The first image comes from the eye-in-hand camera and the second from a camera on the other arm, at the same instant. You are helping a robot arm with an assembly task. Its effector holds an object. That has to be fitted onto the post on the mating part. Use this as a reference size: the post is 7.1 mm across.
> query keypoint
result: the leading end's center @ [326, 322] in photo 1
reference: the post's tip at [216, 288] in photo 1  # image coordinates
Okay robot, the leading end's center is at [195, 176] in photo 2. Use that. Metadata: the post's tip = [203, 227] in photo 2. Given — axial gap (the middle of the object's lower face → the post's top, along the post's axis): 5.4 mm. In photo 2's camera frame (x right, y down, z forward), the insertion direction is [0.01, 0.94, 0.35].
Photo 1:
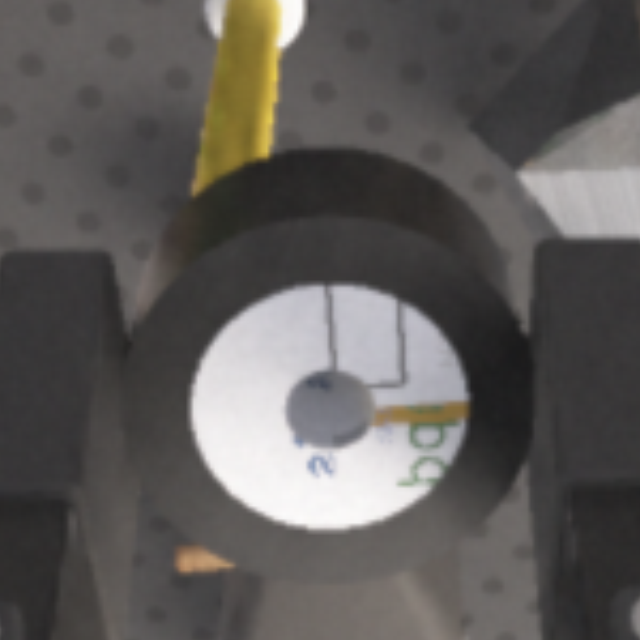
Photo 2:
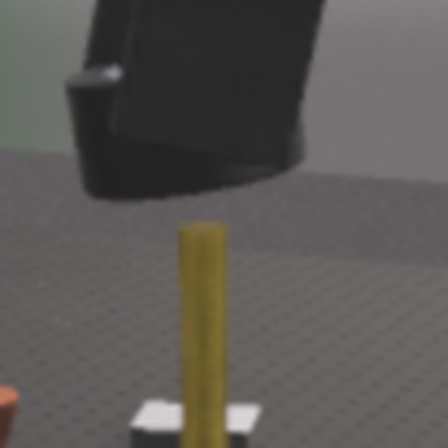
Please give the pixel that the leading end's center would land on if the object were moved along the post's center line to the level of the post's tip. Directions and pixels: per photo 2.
[195, 212]
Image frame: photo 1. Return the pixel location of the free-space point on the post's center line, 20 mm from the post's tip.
[199, 418]
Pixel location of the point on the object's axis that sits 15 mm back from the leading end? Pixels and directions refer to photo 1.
[329, 400]
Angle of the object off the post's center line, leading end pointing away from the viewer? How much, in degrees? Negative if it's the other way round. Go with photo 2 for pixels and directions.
-1
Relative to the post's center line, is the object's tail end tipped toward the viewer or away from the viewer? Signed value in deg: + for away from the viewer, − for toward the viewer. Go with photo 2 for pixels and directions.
1
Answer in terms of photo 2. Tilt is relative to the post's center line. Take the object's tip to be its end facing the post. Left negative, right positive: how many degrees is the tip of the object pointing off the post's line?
9°
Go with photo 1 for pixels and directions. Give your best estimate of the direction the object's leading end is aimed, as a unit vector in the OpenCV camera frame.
[-0.04, -0.44, 0.90]
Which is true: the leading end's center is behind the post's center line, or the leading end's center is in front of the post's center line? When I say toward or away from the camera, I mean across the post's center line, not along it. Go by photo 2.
behind
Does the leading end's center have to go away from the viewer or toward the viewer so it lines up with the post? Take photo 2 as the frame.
toward
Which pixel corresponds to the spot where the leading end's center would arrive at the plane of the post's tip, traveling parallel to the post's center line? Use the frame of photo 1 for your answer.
[327, 289]
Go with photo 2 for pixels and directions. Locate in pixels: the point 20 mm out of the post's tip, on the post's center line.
[202, 86]
